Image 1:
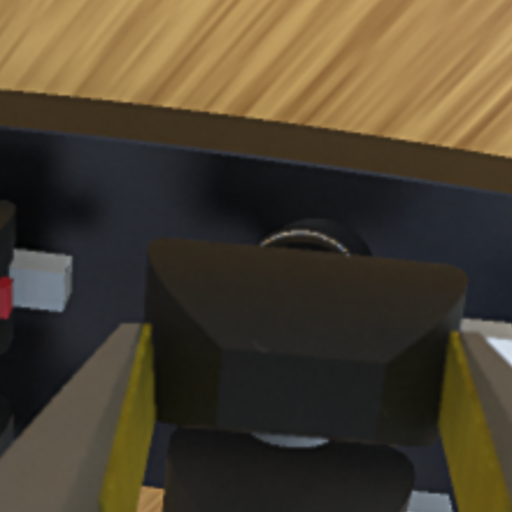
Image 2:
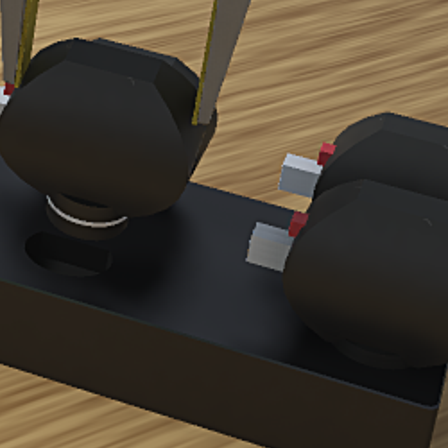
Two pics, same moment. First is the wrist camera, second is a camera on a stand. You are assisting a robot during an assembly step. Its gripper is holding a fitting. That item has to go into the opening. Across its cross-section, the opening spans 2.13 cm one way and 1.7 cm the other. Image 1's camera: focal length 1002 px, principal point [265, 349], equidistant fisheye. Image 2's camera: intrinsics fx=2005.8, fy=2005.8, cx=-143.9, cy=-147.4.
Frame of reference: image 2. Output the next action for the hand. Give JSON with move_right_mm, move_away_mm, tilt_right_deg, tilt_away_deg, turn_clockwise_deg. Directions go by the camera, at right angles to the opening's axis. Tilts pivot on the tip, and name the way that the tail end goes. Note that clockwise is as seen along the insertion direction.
{"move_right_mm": -2.8, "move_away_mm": 5.1, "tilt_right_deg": 0, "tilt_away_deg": 7, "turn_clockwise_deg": 3}
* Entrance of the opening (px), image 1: [315, 272]
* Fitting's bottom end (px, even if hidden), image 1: [300, 280]
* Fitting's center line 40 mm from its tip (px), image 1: [300, 384]
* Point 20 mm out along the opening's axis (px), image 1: [319, 326]
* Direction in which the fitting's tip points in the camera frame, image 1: [0.03, -0.40, 0.92]
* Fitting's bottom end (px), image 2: [86, 216]
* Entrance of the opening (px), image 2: [68, 252]
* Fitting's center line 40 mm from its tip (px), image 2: [111, 72]
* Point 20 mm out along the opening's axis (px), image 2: [80, 179]
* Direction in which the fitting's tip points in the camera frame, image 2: [-0.09, 0.89, 0.44]
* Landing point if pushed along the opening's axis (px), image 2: [78, 265]
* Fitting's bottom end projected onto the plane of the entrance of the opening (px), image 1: [299, 247]
